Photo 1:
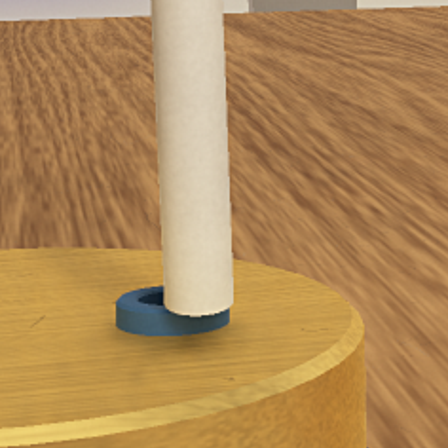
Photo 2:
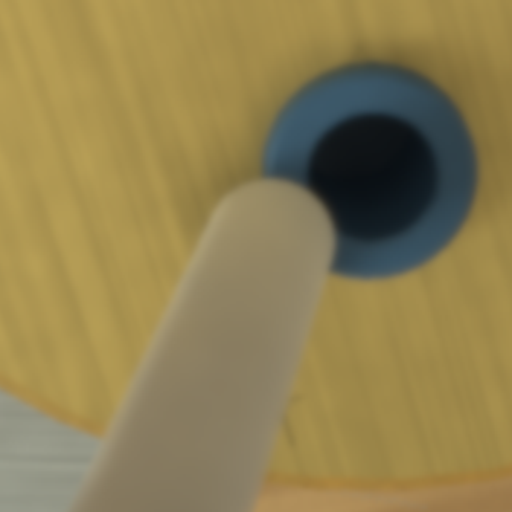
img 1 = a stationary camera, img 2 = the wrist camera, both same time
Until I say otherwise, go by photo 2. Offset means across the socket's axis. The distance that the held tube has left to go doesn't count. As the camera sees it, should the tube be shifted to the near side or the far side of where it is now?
the near side
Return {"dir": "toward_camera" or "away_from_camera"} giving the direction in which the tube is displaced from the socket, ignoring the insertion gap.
{"dir": "away_from_camera"}
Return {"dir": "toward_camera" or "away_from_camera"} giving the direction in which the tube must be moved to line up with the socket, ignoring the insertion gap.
{"dir": "toward_camera"}
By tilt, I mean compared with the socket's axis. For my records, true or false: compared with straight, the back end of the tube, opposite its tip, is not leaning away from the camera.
True
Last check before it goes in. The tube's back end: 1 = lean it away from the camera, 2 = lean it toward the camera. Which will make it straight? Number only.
1
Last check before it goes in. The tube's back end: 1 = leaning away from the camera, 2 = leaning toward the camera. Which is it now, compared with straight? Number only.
2
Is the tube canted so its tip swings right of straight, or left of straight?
Right
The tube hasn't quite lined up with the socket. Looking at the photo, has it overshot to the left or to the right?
It has overshot to the left.
